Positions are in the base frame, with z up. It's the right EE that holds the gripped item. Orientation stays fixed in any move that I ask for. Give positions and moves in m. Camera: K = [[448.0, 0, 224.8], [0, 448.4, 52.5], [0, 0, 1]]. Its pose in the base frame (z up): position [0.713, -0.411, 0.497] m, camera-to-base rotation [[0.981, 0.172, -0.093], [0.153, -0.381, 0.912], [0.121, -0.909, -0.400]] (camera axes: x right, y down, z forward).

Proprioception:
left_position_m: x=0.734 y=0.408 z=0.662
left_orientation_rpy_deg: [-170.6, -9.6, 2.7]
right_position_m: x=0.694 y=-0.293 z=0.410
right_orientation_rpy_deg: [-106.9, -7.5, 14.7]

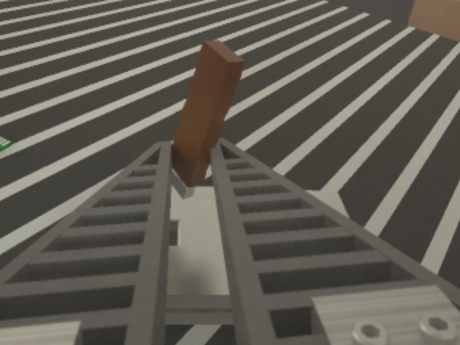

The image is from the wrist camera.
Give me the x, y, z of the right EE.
x=0.694 y=-0.293 z=0.410

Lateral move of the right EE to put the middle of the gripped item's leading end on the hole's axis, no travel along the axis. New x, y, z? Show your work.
Now at x=0.694 y=-0.293 z=0.410
Move by x=0.000 y=-0.005 z=0.000
x: 0.694 + 0.000 = 0.694
y: -0.293 - 0.005 = -0.298
z: 0.410 + 0.000 = 0.410
Final answer: x=0.694 y=-0.298 z=0.410

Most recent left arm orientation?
[-170.6, -9.6, 2.7]

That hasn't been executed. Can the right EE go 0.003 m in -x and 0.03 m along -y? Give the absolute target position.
x=0.691 y=-0.323 z=0.410
